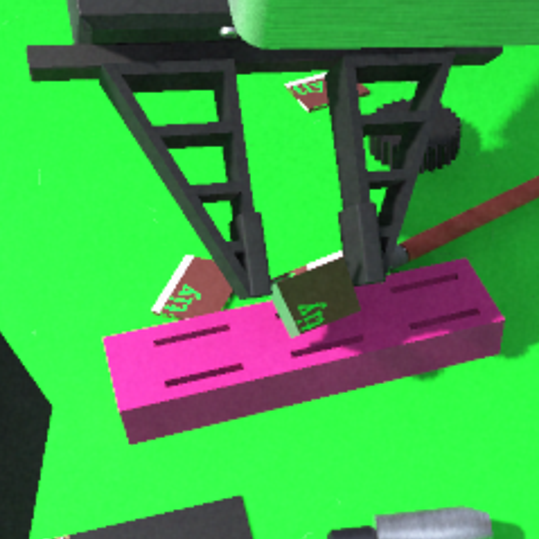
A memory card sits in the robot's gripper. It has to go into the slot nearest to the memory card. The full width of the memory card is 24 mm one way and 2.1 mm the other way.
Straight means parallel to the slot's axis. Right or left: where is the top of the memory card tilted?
left

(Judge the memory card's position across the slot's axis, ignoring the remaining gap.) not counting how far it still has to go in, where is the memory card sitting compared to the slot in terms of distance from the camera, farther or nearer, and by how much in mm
farther, 2 mm

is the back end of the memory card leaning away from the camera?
no
